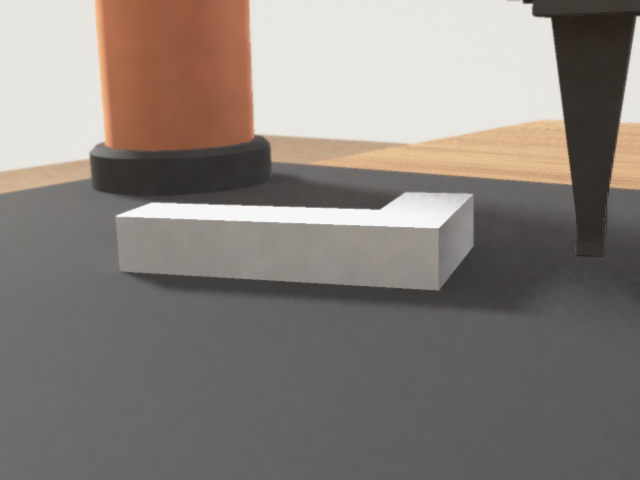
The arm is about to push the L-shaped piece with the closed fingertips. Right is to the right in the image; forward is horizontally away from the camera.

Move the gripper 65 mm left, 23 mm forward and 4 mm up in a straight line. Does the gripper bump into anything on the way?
Yes.
